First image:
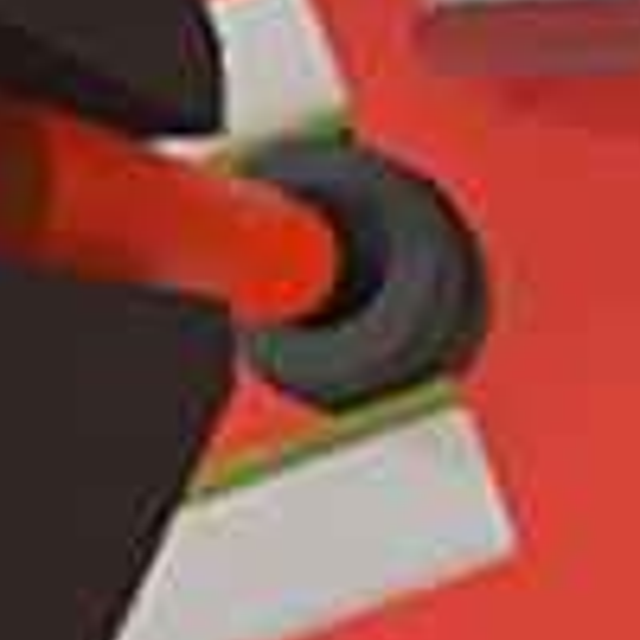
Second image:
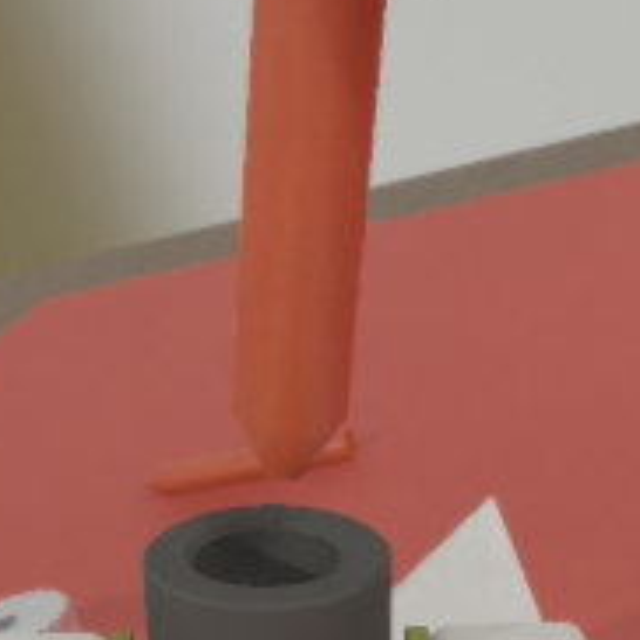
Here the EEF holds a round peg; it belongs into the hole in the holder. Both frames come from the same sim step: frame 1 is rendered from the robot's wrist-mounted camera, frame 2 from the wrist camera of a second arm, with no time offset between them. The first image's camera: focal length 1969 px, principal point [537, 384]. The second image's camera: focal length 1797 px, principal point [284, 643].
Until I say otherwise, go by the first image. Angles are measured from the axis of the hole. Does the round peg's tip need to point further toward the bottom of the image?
Yes
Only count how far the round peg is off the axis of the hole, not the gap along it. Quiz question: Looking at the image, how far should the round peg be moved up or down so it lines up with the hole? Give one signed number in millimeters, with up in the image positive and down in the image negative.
+1.6 mm
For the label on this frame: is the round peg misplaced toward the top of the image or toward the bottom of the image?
Bottom
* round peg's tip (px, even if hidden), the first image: [293, 263]
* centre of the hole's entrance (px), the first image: [315, 256]
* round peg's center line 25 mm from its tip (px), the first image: [198, 240]
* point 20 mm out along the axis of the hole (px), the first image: [254, 210]
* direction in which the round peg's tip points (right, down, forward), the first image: [0.11, 0.00, 0.99]
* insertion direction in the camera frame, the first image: [0.10, 0.09, 0.99]
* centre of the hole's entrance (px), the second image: [267, 551]
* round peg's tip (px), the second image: [284, 472]
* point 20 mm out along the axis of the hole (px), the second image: [261, 301]
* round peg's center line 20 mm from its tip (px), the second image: [303, 214]
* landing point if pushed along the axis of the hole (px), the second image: [286, 554]
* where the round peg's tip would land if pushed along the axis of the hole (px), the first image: [312, 277]
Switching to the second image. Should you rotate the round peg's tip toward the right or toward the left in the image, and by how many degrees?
Toward the right, 4.8°
